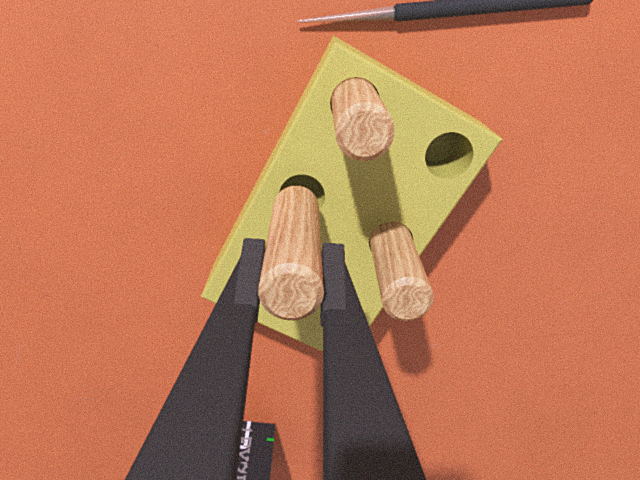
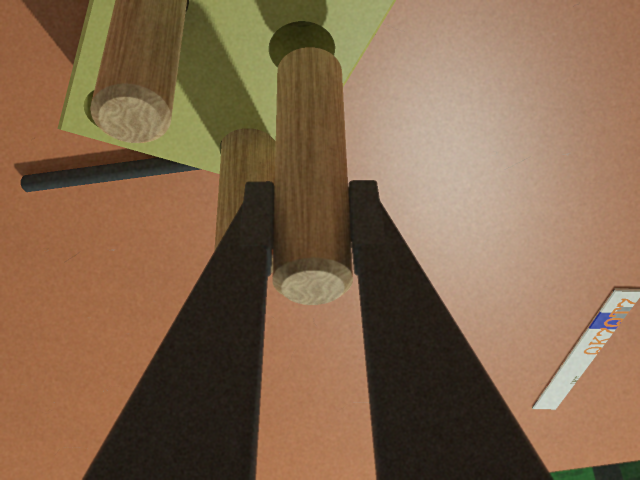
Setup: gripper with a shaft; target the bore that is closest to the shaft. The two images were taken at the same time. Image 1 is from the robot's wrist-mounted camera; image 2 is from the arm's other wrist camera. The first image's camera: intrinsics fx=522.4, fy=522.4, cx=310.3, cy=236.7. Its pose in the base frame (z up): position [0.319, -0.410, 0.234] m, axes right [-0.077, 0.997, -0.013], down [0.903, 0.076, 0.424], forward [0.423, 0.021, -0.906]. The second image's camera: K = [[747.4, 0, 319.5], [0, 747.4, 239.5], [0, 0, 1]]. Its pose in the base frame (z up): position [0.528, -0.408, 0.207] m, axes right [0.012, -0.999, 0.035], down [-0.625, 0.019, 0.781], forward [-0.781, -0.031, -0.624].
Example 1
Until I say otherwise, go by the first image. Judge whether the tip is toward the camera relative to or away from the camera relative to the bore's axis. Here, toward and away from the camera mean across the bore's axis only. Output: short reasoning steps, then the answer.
The first image: tip at (296, 205), bore at (301, 196)
The second image: tip at (309, 68), bore at (301, 49)
Let g be the gap along the axis, d the offset away from the first image's camera, and s the offset to the right in the first image
s ≈ -1.9 mm
In the first image it looks 3.9 mm out along the axis: 0.35 g + 0.94 d + 0.01 s = 3.9
In the second image it looks 5.1 mm out along the axis: 0.6 g - 0.8 d - 0.03 s = 5.1
Solving: g = 9.3 mm, d = 0.7 mm
Final answer: away

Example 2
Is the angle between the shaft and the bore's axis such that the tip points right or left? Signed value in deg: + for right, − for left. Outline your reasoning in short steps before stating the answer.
Tip at (296, 205)
50 mm back along its center line: (292, 260)
If it were straight, that would be at (289, 265)
The difference has a component of 2.5 px right
At about 3.24 px/mm, that's 2.5 / 3.24 = 0.8 mm
Its tail end leans asin(0.8 / 50) = 1° that way, so its tip points left
Final answer: -1

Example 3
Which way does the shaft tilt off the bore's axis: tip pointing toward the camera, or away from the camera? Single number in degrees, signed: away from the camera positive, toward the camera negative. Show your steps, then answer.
Tip at (296, 205)
50 mm back along its center line: (292, 260)
If it were straight, that would be at (289, 265)
The difference has a component of 5.4 px toward the camera
At about 2.86 px/mm, that's 5.4 / 2.86 = 1.9 mm
Its tail end leans asin(1.9 / 50) = 2° that way, so its tip points away from the camera
Final answer: +2
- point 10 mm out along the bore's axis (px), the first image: (301, 205)
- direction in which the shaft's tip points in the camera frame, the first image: [-0.01, -0.39, 0.92]
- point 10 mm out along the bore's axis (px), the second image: (302, 72)
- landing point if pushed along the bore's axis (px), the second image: (308, 47)
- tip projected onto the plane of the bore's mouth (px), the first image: (297, 197)
